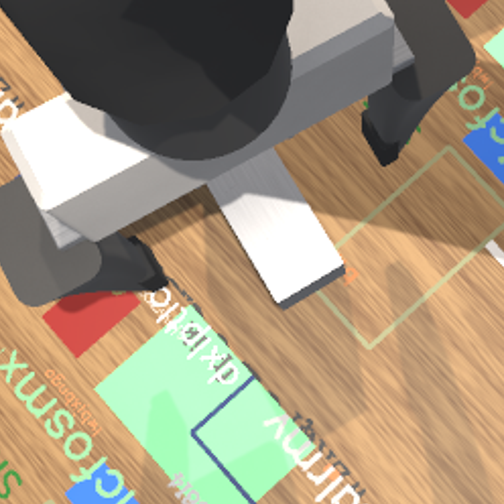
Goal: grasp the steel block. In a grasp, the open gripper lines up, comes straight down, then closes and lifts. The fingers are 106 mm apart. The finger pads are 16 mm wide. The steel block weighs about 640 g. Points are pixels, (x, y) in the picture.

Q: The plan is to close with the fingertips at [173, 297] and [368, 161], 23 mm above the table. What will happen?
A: It's held firmly, and lifts cleanly.
